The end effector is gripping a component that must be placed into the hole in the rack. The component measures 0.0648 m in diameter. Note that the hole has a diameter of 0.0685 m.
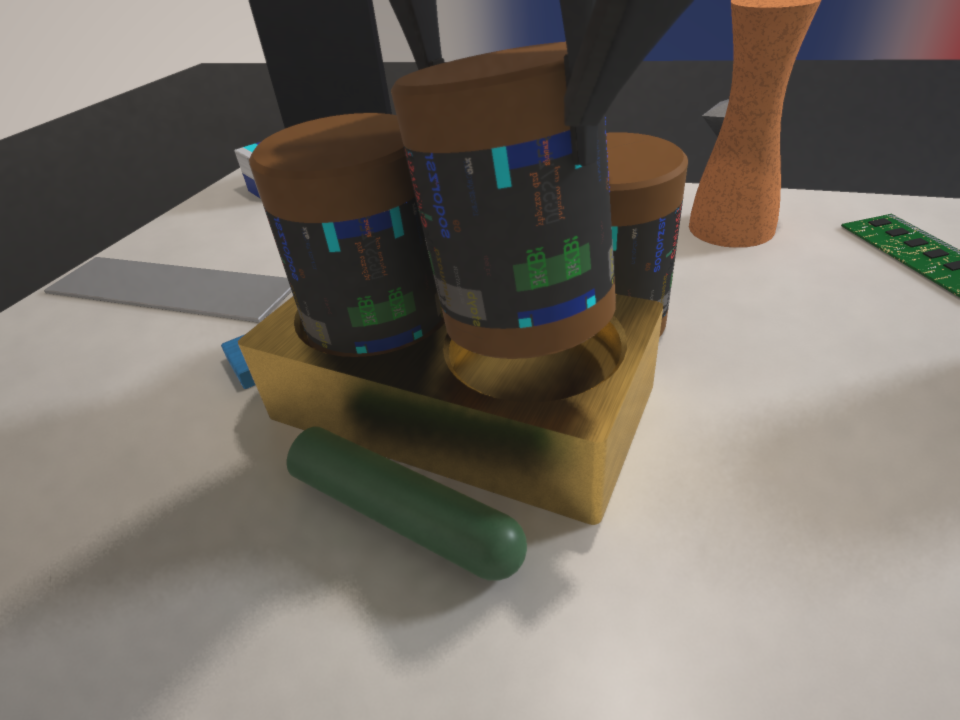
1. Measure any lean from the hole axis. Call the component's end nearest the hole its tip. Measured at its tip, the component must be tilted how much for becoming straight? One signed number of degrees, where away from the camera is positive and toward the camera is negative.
+6.1°
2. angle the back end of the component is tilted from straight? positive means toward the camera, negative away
-6.1°
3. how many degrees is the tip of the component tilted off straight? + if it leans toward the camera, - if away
+6.1°
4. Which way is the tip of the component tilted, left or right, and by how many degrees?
Right, 5.2 degrees
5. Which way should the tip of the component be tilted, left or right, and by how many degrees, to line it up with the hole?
Left, 5.2 degrees
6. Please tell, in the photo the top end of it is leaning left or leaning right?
left
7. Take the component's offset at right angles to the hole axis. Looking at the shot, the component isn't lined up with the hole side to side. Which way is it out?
Left
